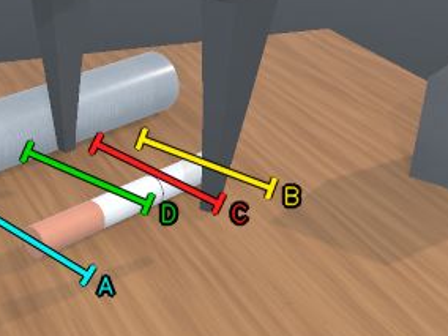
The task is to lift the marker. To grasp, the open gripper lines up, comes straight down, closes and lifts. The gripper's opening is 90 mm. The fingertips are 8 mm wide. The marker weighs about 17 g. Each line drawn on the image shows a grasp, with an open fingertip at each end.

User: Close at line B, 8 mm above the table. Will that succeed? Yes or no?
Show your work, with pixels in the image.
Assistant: Open fingertips: (141, 139) and (271, 188)
Way in: clear.
The fingers overlap it by 8 mm from their tips.
Width at the pads: 15 mm
Once gripped, the pads press on it head-on.
Weight: about 17 g
Center of mass: (134, 197), 60 mm horizontally from the middle of where it's gripped
The pads can hold that.
Answer: Yes
